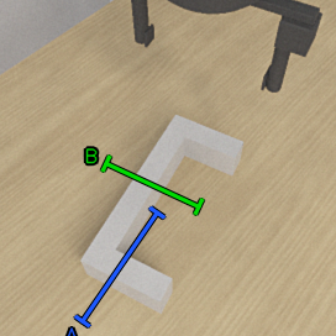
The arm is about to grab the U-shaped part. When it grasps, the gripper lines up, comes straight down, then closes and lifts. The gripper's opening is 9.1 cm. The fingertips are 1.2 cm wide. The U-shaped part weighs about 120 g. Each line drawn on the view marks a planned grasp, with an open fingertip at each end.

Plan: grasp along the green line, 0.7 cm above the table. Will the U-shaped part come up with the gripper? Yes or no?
Yes
